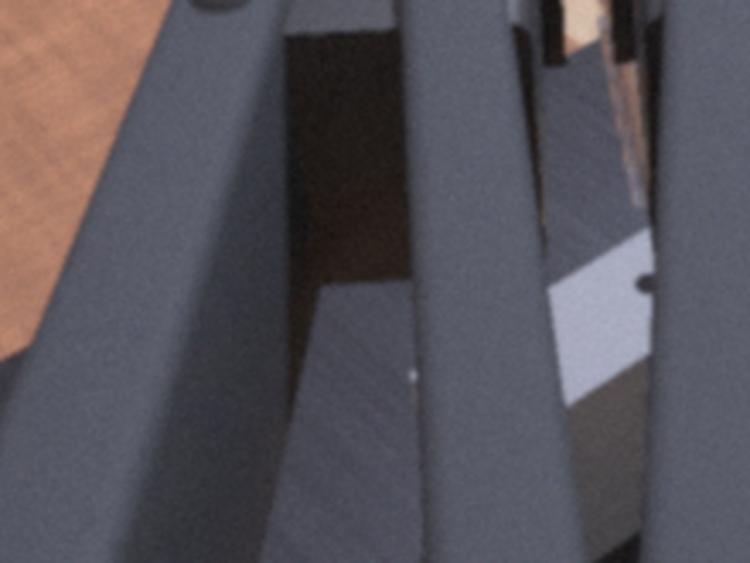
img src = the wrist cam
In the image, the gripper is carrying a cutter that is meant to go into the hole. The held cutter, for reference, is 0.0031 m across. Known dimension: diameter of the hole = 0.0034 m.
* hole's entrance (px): [649, 283]
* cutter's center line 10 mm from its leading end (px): [634, 129]
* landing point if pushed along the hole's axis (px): [657, 326]
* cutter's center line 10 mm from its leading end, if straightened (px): [641, 126]
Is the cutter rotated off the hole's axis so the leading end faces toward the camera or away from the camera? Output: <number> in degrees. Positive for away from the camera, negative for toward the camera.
2.1
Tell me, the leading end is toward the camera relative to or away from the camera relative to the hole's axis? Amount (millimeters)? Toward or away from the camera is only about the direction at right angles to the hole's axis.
6 mm toward
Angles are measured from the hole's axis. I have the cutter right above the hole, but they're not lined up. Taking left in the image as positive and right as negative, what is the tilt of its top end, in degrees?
4.6°
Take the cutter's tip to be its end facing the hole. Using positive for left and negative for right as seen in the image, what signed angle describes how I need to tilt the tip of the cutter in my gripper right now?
4.6°
